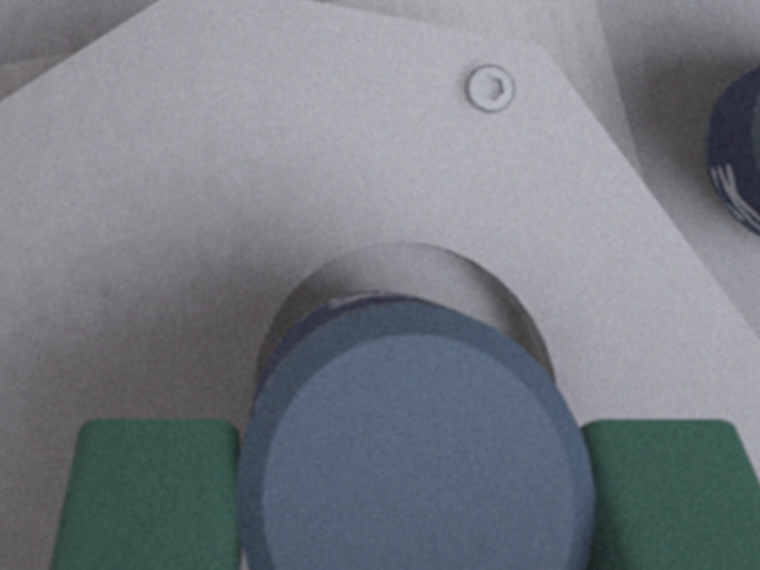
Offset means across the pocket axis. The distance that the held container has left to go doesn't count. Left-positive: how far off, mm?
3 mm
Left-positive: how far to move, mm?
-3 mm
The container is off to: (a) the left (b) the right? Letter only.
a
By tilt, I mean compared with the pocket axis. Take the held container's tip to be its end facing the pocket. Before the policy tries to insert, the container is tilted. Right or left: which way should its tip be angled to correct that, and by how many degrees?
Right, 2 degrees
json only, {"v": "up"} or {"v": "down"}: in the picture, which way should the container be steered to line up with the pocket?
{"v": "up"}
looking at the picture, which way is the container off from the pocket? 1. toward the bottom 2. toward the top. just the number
1
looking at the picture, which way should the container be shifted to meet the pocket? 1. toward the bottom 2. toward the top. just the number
2
